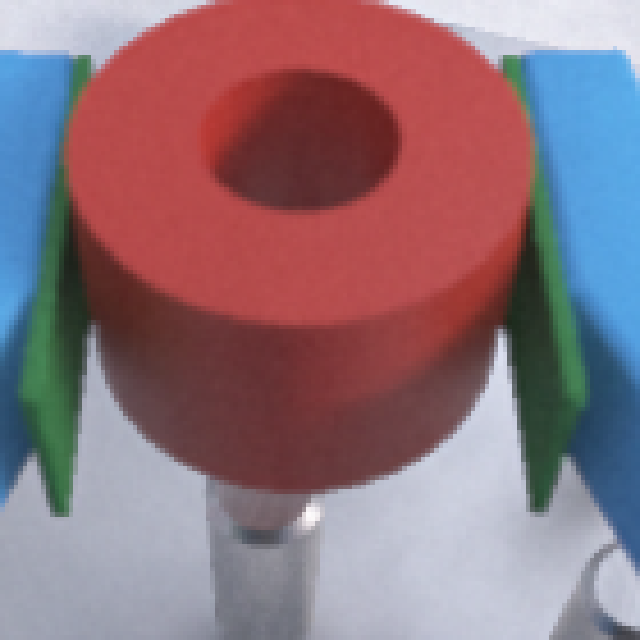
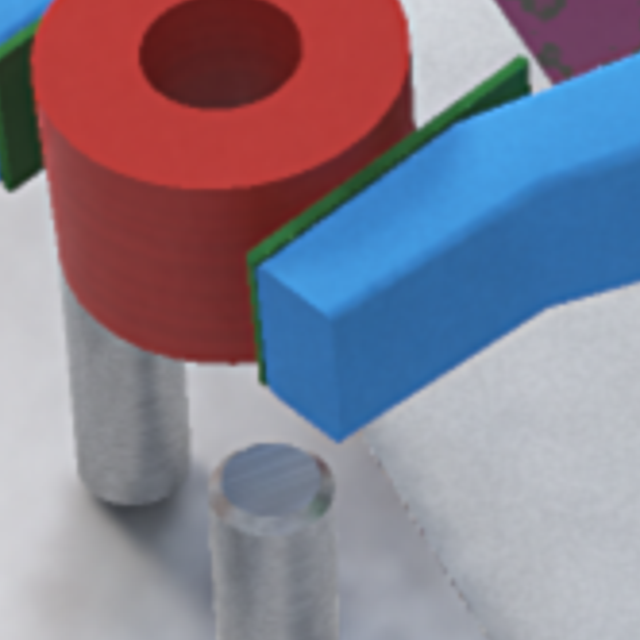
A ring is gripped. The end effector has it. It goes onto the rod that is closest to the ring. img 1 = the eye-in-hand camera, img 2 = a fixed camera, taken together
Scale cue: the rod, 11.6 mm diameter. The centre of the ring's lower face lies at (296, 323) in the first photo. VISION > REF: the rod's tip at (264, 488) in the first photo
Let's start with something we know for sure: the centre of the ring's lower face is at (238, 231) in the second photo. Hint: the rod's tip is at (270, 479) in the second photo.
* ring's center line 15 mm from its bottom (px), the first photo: (299, 199)
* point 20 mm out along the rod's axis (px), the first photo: (264, 385)
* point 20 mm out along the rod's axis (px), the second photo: (263, 323)
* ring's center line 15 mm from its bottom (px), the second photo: (226, 106)
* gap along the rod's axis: 29 mm
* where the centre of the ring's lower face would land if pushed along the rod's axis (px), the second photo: (250, 465)
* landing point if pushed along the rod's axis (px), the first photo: (291, 487)
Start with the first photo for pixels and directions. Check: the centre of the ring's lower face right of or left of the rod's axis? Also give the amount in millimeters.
3 mm right
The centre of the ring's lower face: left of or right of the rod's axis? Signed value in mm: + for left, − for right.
-3
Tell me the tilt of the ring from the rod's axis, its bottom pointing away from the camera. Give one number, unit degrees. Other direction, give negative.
-3
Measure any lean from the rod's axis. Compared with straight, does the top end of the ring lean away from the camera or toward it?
away
